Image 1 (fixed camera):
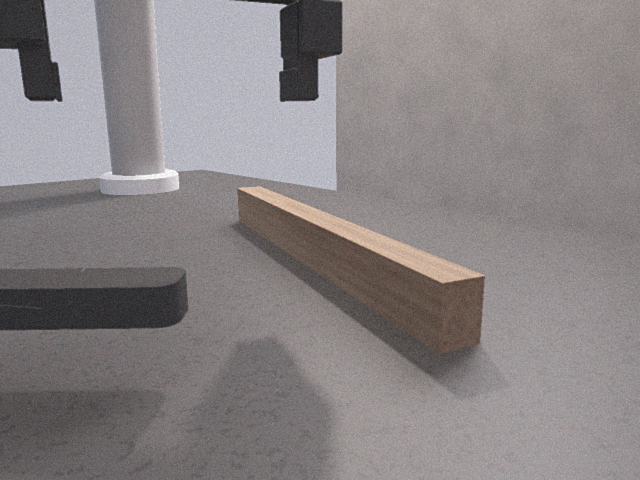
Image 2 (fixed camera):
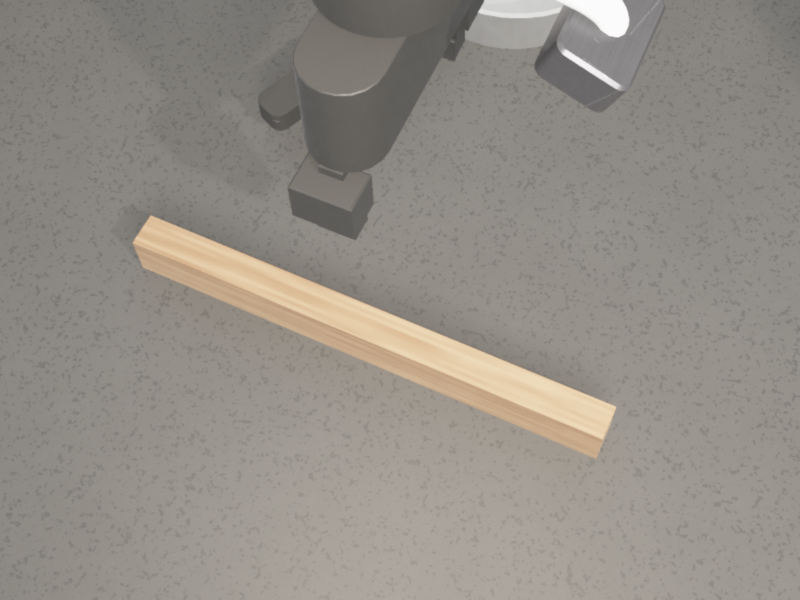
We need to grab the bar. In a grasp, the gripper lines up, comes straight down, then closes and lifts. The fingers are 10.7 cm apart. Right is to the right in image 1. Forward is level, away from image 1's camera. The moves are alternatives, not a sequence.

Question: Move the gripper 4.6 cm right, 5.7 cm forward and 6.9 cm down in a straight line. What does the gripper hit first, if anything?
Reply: Nothing

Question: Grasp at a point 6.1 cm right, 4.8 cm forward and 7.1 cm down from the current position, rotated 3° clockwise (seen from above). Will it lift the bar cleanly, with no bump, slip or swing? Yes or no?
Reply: Yes

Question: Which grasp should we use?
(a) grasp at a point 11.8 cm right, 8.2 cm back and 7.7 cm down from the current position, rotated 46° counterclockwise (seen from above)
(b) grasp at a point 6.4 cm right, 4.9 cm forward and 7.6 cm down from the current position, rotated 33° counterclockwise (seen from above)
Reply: (b)

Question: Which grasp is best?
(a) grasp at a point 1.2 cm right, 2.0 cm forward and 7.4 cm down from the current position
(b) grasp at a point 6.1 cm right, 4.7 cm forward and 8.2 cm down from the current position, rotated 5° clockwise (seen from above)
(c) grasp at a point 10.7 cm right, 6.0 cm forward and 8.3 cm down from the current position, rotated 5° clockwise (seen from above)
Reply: (b)

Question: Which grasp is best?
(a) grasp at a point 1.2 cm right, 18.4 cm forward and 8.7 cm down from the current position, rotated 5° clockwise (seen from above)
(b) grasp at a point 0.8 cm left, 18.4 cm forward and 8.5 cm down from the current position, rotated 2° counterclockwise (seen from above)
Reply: (a)
